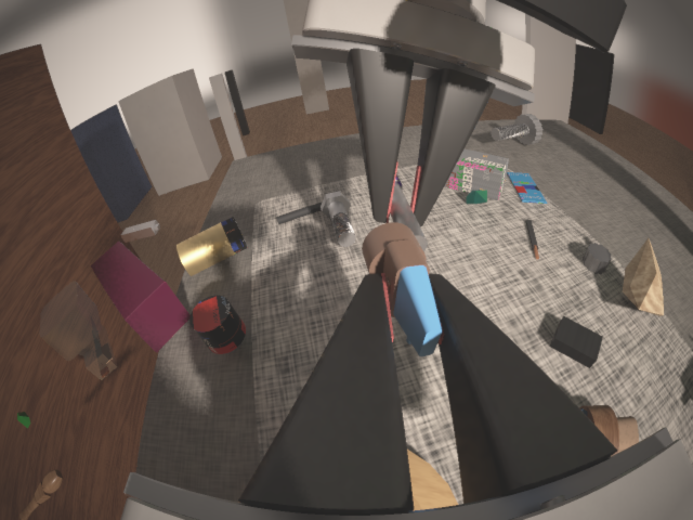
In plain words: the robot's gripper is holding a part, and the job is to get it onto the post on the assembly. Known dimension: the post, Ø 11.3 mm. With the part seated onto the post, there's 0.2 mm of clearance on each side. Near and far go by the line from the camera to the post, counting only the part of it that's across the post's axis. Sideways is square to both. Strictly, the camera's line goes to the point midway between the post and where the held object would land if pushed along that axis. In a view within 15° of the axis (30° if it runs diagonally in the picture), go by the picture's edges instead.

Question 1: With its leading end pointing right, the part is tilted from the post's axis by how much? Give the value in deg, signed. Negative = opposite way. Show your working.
Leading end at x=388, y=245
50 mm back along its center line: x=429, y=342
If it were straight, that would be at x=416, y=343
The difference has a component of 12.4 px right
At about 3.24 px/mm, that's 12.4 / 3.24 = 3.8 mm
Its tail end leans asin(3.8 / 50) = 4° that way, so its leading end points left
Answer: -4
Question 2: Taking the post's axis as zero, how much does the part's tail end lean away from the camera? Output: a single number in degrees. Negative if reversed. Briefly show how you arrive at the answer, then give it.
If it were straight, the part would be seen about 38° from end-on
It's seen about 41° from end-on
Its tail end leans 41 - 38 = 3° away from the camera, so its leading end points towards the camera
Answer: 3
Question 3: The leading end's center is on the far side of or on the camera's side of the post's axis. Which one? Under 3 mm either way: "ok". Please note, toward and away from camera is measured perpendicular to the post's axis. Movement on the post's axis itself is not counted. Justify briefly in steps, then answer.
Leading end at x=388, y=245, post at x=415, y=245
Gap along the axis ≈ 2.3 mm
Pushed straight on, it lands at x=387, y=241
Its miss has a component of 13.3 px towards the camera
Scale that way ≈ 1.79 px/mm
Offset = 13.3 / 1.79 = 7.4 mm
Answer: camera's side
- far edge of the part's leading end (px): x=395, y=263
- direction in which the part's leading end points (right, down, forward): [-0.16, -0.63, 0.76]
